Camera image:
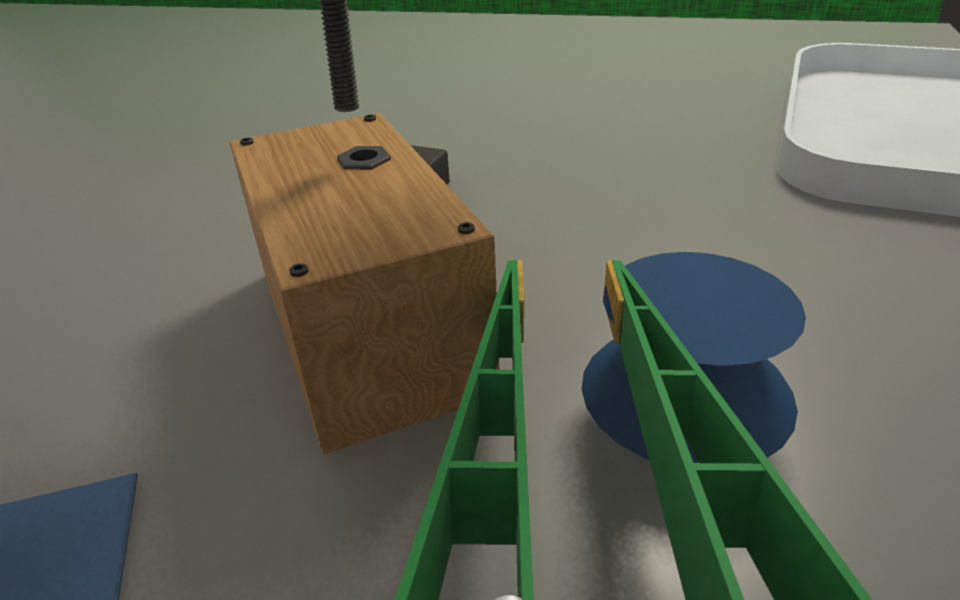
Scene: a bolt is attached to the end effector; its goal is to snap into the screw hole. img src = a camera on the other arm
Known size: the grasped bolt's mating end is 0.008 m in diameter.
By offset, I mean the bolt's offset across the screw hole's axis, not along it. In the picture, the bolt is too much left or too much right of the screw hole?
Too much left

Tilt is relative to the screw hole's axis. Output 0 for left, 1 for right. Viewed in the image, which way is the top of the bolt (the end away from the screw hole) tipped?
1

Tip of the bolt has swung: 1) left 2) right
1
